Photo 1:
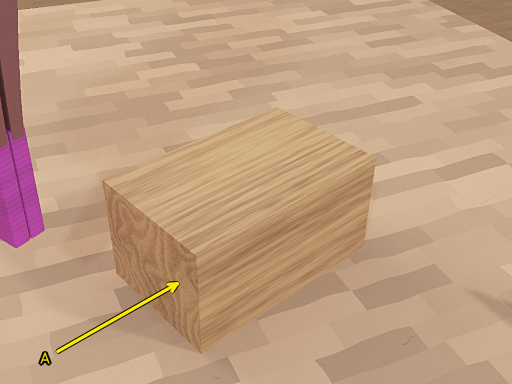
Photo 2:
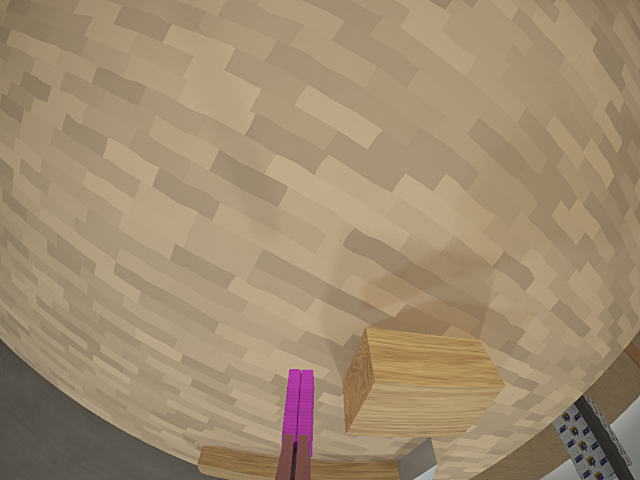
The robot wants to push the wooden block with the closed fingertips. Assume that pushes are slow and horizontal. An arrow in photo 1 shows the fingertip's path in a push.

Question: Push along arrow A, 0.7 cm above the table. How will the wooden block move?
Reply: It slides along with almost no turn.
